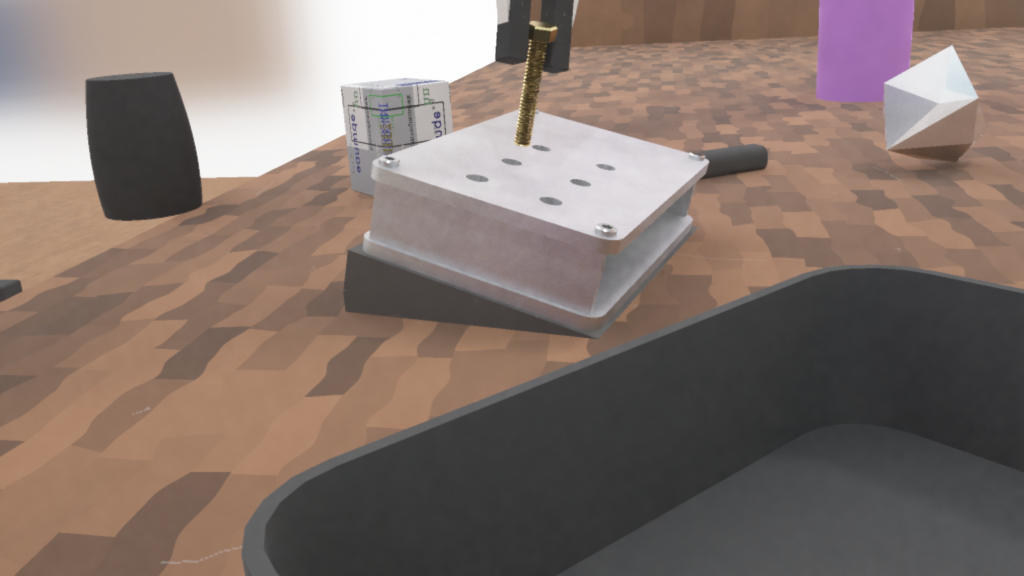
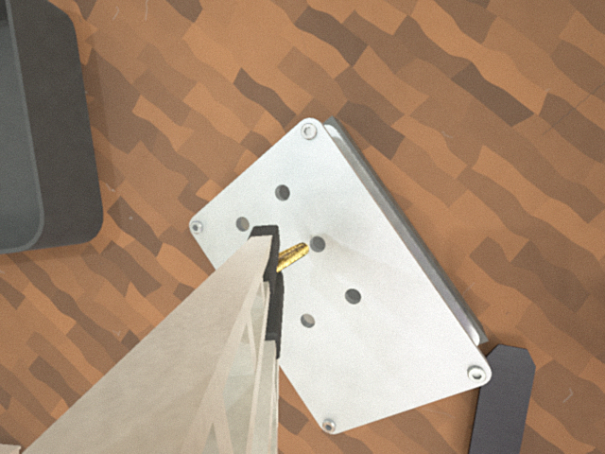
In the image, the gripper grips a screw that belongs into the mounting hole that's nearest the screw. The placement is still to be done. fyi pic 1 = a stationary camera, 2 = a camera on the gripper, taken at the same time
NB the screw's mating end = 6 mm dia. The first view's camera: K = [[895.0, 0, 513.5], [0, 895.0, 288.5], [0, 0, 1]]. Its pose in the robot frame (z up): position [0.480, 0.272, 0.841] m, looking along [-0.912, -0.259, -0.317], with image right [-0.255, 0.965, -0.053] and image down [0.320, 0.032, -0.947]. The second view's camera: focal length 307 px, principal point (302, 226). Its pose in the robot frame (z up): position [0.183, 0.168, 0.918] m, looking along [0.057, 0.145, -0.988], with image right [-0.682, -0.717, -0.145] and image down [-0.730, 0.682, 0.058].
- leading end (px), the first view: (522, 144)
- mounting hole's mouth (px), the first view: (511, 162)
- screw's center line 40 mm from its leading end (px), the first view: (541, 26)
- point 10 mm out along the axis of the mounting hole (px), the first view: (516, 134)
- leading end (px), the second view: (303, 248)
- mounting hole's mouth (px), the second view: (317, 244)
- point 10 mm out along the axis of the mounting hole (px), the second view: (310, 250)
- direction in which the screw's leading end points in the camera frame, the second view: [0.38, -0.14, 0.91]
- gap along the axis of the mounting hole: 7.8 mm
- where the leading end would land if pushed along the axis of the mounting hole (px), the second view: (309, 244)
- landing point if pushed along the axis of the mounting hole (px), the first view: (518, 165)

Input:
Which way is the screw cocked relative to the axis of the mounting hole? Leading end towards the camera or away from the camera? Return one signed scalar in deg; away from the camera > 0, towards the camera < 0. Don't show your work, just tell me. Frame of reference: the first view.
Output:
+4

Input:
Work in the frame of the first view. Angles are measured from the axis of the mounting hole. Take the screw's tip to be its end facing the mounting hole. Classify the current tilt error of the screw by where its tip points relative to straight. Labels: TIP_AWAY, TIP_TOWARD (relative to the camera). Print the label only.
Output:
TIP_AWAY

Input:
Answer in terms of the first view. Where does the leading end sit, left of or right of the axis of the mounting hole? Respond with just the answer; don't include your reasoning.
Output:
right

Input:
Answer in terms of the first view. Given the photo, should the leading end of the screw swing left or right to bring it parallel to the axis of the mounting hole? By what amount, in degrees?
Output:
left, 1 deg

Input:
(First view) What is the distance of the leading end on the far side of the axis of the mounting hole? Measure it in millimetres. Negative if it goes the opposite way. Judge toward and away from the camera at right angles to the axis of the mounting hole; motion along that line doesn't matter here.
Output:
-3.1

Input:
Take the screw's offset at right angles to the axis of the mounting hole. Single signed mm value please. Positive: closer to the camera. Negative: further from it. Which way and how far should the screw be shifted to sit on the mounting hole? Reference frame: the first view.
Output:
-3.1

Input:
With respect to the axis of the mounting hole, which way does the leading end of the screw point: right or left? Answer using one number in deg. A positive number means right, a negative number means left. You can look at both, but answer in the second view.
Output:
+2

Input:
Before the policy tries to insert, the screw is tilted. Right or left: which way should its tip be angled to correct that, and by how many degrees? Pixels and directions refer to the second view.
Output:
Left, 2 degrees
